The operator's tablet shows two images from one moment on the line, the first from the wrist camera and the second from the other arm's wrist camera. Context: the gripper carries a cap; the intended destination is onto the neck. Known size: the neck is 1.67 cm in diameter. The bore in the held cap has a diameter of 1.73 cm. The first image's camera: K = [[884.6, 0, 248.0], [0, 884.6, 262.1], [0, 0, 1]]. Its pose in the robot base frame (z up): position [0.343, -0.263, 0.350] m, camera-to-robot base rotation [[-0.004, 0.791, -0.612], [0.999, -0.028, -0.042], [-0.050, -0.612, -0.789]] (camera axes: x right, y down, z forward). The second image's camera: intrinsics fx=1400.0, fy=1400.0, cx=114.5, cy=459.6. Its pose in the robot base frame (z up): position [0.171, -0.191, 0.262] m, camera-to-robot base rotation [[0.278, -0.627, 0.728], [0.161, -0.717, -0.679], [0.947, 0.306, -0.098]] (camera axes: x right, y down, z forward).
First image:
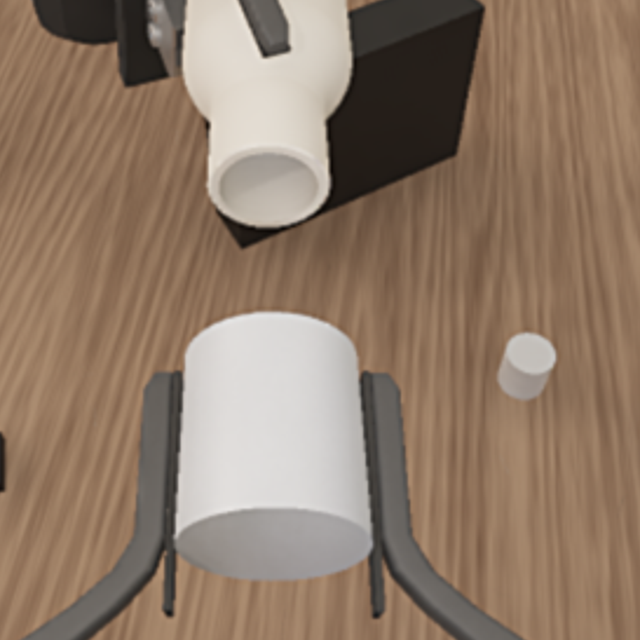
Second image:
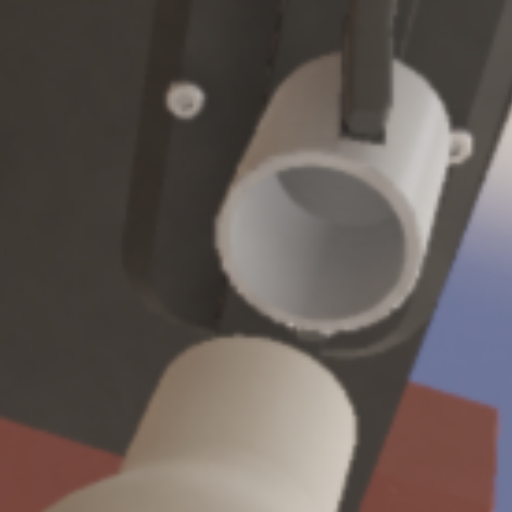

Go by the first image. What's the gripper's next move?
It's lined up and straight, so push it straight on.
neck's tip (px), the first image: (268, 188)
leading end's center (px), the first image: (270, 360)
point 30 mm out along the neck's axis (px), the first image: (271, 376)
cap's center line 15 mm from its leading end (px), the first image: (272, 479)
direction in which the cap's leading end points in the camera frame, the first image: [0.00, -0.78, 0.62]
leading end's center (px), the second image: (317, 246)
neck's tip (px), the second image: (254, 418)
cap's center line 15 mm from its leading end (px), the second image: (343, 173)
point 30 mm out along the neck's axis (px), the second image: (321, 234)
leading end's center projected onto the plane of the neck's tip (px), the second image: (254, 418)
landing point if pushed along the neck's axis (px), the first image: (268, 188)
